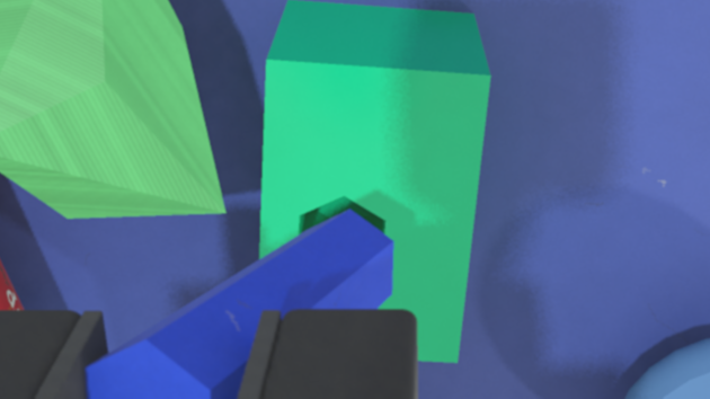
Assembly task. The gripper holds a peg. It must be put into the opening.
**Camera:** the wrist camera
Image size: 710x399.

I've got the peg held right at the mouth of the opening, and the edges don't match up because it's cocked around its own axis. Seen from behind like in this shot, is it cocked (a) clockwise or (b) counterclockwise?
b
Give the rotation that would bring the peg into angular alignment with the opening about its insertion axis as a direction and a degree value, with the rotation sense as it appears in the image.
clockwise 5.0 deg
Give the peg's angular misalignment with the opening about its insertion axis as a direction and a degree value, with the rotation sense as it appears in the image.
anticlockwise 5.0 deg
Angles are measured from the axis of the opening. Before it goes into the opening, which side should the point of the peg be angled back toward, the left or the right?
It should be angled back toward the left.
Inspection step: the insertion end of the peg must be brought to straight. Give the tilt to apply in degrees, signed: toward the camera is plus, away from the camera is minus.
11.7°
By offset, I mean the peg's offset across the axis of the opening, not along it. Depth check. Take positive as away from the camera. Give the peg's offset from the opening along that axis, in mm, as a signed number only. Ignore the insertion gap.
-16.7
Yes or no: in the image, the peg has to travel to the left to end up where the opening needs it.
Yes
